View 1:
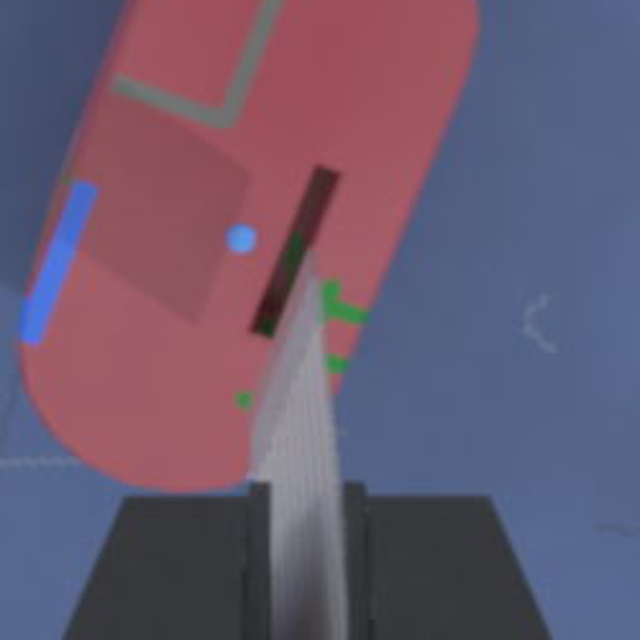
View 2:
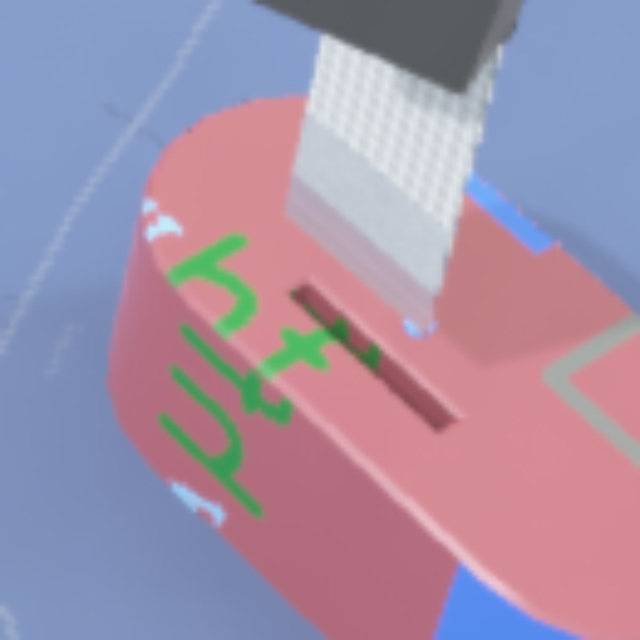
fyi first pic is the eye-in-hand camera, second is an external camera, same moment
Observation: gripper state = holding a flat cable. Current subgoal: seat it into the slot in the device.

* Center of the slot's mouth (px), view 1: (294, 254)
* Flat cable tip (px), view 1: (282, 326)
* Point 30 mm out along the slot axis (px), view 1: (293, 496)
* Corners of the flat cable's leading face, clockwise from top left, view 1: (308, 246), (316, 249), (256, 404), (249, 401)
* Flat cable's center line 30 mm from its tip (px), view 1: (302, 605)
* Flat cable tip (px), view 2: (356, 271)
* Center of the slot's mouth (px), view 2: (372, 353)
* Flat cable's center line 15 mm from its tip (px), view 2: (393, 113)
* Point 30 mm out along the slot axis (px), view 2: (470, 22)
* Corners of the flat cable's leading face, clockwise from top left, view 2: (284, 213), (290, 209), (430, 331), (423, 335)
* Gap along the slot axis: 5 mm
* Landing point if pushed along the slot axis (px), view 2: (340, 326)
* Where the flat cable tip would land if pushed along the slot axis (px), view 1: (283, 289)
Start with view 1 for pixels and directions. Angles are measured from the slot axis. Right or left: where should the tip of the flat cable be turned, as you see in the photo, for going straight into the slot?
right
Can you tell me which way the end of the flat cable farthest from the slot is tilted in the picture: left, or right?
Right
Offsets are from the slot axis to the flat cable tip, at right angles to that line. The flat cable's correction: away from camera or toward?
Toward the camera.
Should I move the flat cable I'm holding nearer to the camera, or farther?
I should move it nearer.
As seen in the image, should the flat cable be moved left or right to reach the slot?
Right
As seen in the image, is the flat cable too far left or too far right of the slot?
Too far left
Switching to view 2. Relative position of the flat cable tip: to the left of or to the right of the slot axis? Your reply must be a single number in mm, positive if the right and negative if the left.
-2
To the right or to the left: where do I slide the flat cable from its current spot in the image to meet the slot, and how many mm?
To the right, 2 mm
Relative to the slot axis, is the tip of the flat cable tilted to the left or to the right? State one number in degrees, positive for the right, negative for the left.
2
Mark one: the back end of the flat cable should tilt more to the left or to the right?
right
